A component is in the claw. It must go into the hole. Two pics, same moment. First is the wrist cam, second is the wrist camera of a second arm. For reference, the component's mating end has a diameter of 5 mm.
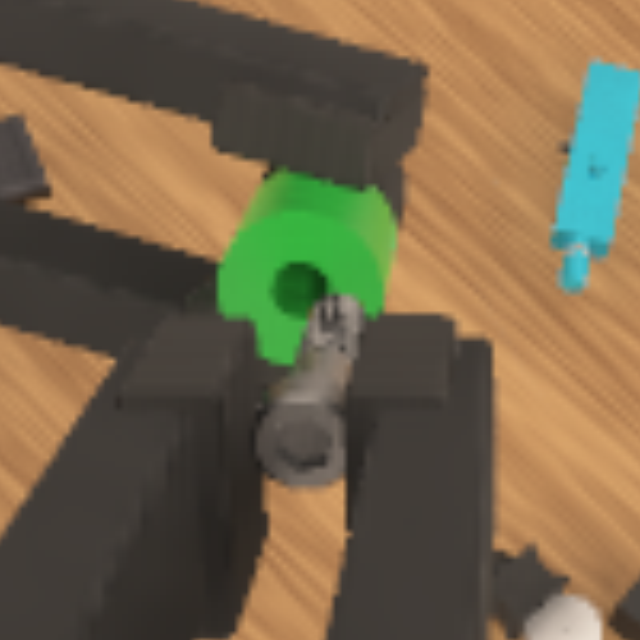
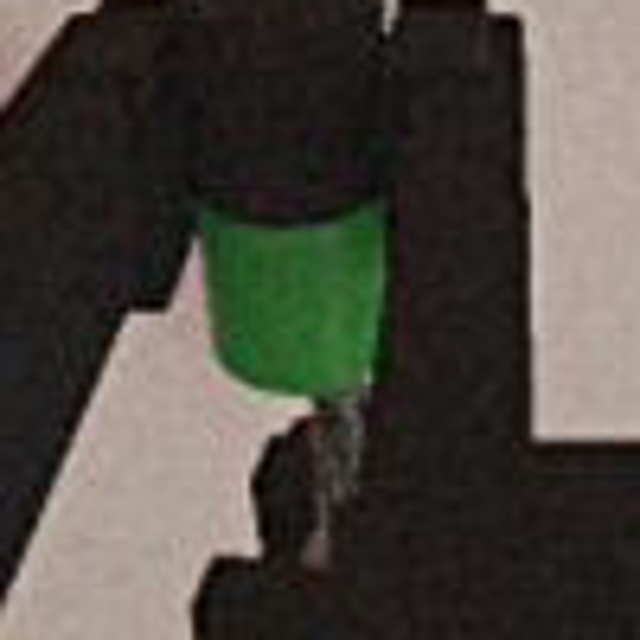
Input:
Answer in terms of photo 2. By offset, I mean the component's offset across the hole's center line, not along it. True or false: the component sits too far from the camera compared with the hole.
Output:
True
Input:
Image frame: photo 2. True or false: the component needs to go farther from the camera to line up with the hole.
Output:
False
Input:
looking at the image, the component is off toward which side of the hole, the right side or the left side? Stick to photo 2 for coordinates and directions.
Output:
the right side
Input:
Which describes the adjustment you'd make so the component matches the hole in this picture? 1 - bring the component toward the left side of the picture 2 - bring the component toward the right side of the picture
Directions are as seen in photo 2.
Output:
1
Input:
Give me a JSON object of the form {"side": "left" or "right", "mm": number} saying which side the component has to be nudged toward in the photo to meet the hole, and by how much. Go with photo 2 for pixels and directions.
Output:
{"side": "left", "mm": 2.2}
